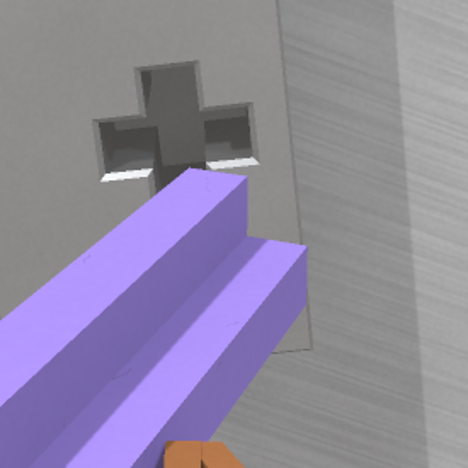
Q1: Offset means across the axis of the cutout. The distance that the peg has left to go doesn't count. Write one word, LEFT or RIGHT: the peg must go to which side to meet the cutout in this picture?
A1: LEFT

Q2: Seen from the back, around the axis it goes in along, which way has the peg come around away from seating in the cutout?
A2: Clockwise

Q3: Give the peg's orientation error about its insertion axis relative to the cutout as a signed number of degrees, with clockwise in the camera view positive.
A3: 7°

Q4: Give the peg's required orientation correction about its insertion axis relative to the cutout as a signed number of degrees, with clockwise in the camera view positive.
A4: -7°

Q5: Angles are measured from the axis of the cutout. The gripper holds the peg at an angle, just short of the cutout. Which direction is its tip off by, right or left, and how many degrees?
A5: Right, 23 degrees

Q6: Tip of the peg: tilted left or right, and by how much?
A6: Right by 23°

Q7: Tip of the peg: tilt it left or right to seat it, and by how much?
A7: Left by 23°

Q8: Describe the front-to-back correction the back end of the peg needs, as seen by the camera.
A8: Leaning toward the camera

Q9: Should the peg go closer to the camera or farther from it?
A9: Closer

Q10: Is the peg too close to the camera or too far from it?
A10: Too far

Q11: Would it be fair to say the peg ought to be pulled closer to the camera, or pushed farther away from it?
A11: pulled
